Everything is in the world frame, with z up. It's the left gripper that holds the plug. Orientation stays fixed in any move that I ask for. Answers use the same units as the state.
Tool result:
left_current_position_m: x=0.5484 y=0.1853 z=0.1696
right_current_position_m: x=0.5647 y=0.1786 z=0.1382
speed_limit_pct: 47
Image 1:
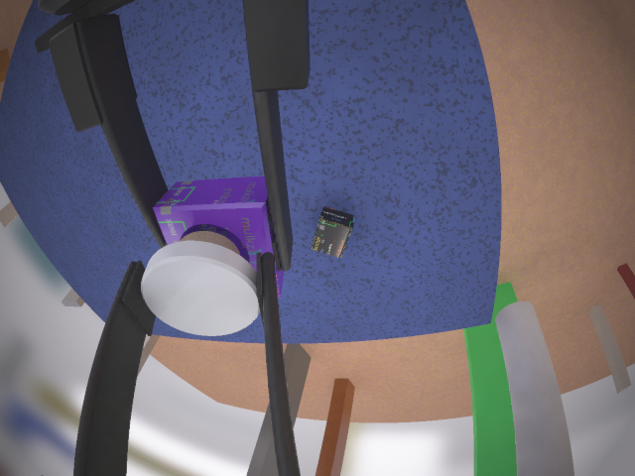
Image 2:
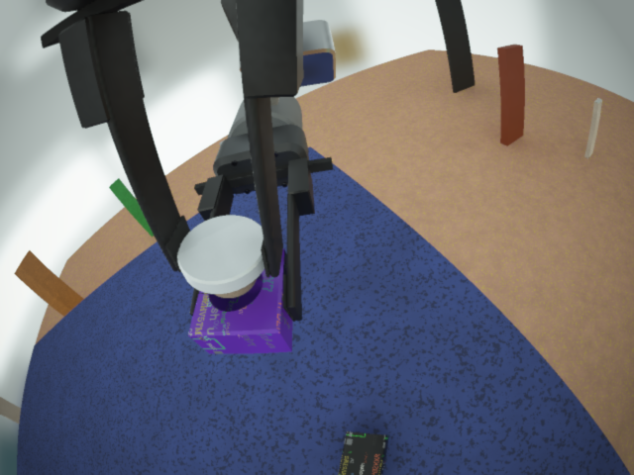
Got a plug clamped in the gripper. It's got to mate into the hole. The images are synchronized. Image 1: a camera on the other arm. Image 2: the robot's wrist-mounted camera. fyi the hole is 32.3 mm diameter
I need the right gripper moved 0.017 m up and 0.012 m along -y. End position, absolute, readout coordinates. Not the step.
x=0.5647 y=0.1666 z=0.1552
